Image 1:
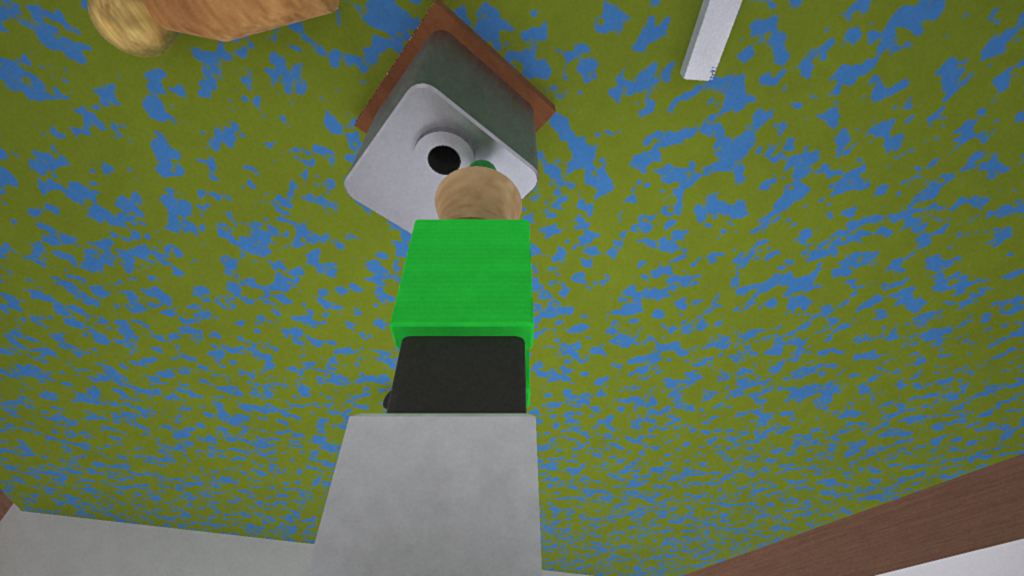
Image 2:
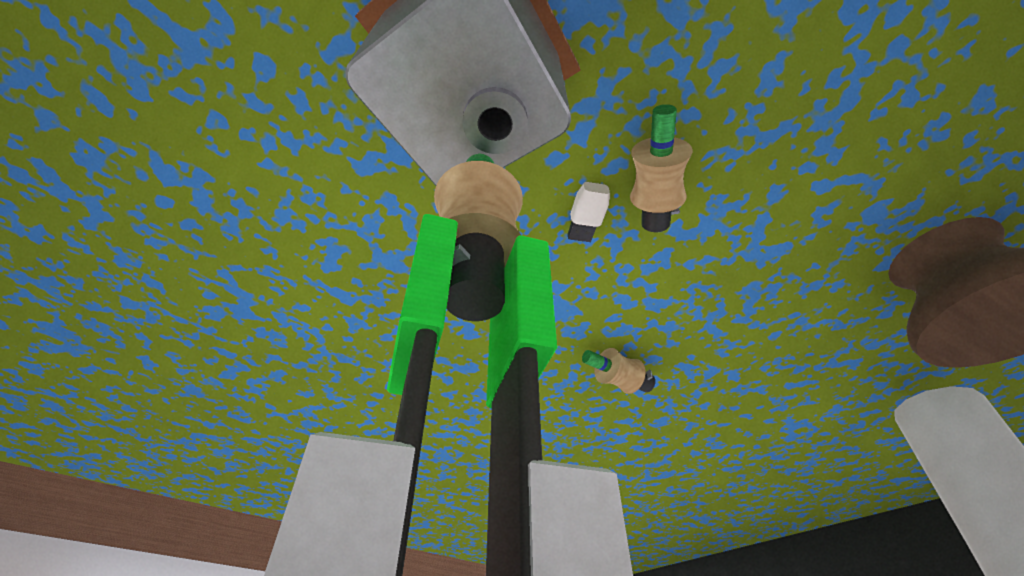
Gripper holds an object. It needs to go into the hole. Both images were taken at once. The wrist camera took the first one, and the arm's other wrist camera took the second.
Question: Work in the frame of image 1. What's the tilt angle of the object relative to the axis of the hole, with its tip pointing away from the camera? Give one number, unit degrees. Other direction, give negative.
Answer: 1
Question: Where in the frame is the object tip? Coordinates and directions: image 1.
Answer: (482, 172)
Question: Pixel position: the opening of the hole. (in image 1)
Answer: (444, 160)
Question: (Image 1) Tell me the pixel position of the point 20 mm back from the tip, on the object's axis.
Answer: (477, 209)
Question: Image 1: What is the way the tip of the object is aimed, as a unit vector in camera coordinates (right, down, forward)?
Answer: [0.01, -0.70, 0.72]
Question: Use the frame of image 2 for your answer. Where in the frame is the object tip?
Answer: (480, 166)
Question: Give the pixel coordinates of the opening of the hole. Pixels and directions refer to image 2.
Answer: (495, 124)
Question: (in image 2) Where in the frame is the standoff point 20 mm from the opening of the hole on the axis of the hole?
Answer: (493, 159)
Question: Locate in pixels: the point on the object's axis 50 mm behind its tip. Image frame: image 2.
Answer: (475, 282)
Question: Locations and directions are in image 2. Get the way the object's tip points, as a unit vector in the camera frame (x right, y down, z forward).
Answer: [-0.03, -0.71, 0.70]
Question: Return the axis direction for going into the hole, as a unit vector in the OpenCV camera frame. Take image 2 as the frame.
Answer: [0.00, -0.71, 0.70]
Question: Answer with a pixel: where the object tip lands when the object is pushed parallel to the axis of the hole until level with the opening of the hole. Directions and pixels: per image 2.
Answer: (480, 158)
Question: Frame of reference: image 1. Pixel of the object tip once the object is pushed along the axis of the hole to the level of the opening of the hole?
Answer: (483, 164)
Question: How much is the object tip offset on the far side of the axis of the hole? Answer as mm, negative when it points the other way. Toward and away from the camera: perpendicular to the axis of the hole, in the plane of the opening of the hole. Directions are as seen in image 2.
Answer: 12
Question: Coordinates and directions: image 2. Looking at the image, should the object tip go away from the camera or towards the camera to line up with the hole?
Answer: towards
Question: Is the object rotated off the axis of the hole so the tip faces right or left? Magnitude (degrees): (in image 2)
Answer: left, 2°
